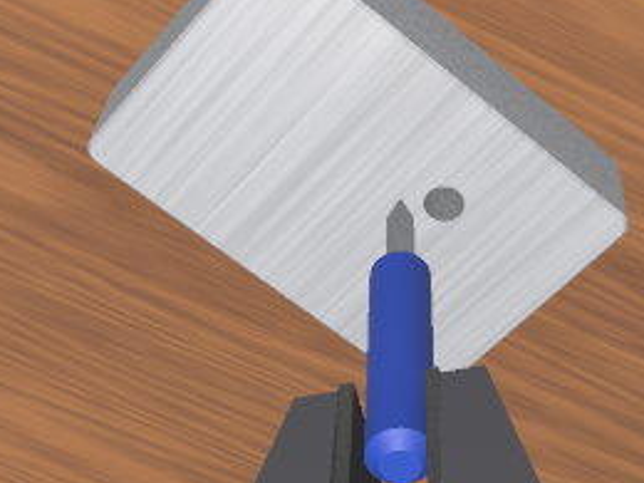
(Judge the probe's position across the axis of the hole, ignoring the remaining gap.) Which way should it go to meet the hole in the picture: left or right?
Right
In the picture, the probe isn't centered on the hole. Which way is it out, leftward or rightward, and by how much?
Leftward, 7.5 mm
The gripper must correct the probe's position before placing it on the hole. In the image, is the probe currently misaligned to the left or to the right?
To the left
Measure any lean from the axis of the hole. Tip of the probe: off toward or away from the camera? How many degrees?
Away, 2°
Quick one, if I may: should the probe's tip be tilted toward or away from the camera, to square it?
Toward
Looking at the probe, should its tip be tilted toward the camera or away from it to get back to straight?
toward
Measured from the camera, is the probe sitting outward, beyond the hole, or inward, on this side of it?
Inward
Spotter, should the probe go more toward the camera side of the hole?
No
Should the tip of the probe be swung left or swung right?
It should be swung right.
